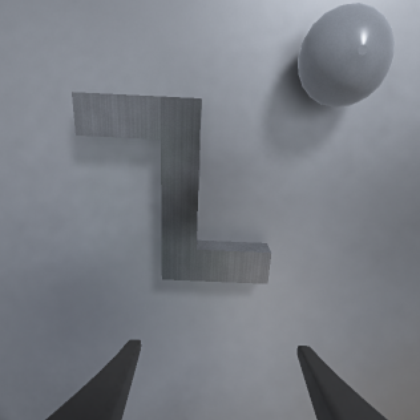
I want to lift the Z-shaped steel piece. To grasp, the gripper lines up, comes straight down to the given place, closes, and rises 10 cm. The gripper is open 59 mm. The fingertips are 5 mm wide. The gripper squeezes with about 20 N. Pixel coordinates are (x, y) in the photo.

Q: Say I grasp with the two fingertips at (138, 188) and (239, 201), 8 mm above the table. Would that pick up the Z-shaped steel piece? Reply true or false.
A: true
